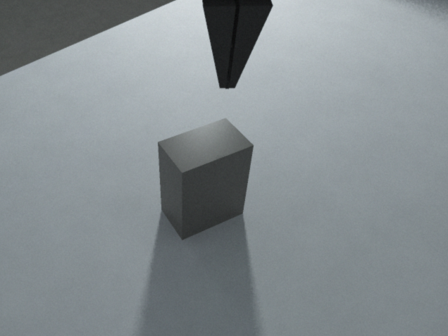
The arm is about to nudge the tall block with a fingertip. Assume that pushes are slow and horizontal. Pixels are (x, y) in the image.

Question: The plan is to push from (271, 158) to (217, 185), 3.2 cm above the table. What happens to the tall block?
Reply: It slides, and turns clockwise by about 30° (seen from above).
